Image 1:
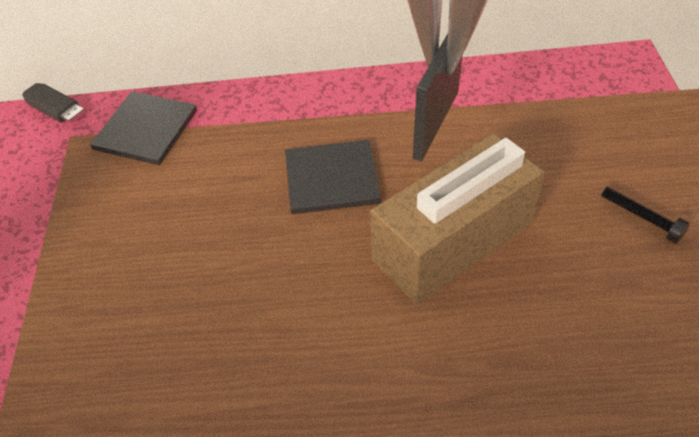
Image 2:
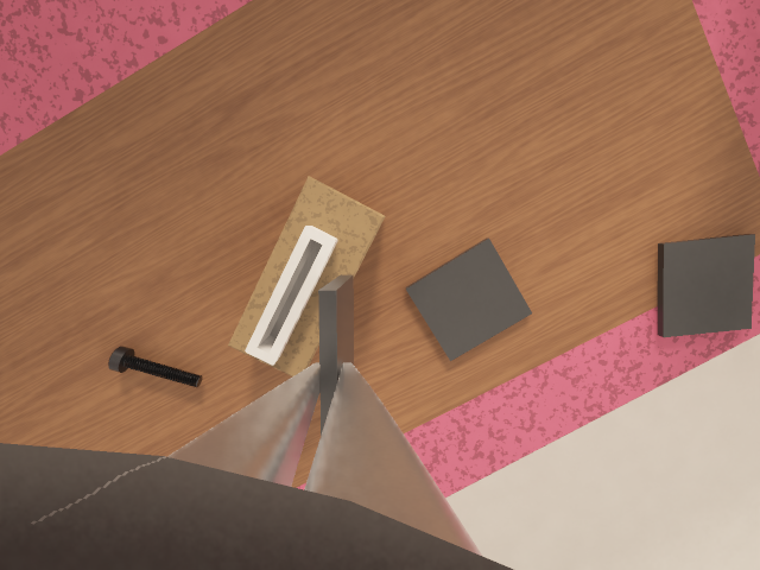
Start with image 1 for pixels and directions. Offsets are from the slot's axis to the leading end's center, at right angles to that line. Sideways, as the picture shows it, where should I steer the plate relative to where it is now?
Further right
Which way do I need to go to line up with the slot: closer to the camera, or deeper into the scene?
Closer to the camera.
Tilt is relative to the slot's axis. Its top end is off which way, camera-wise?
Toward the camera.
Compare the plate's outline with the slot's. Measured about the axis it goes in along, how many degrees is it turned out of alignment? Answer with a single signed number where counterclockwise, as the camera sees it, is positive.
+27 degrees
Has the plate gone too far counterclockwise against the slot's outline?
Yes
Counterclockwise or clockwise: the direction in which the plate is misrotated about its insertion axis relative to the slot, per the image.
counterclockwise
